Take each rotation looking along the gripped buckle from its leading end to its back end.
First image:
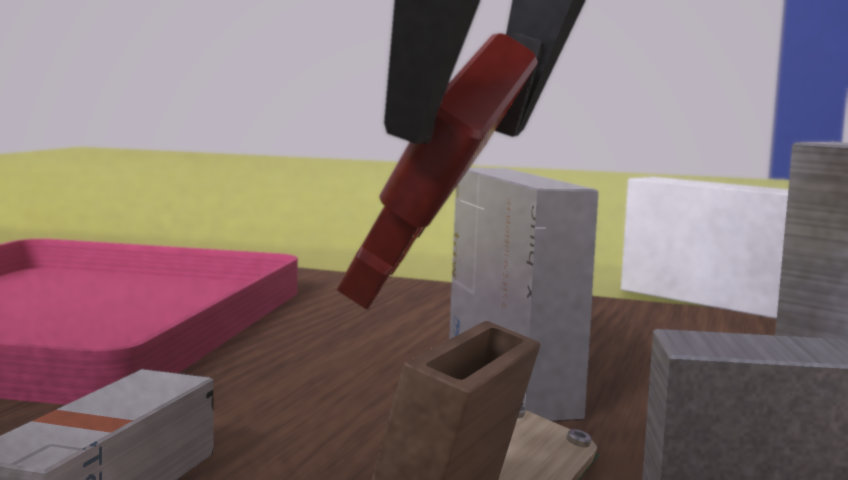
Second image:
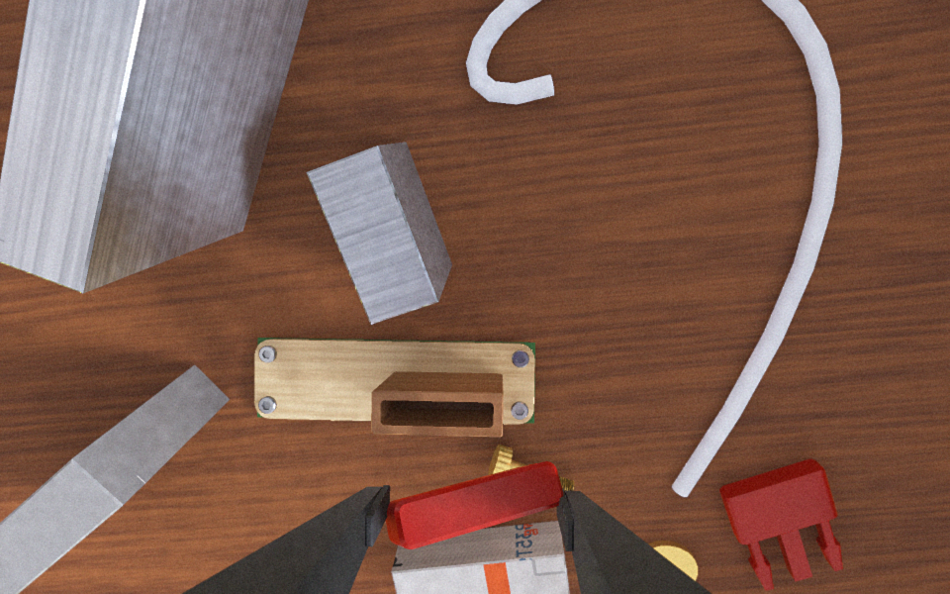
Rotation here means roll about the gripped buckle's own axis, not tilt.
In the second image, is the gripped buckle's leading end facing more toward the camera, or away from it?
Away
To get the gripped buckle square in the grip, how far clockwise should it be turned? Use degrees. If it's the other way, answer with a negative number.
-16
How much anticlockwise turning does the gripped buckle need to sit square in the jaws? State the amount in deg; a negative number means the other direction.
+16
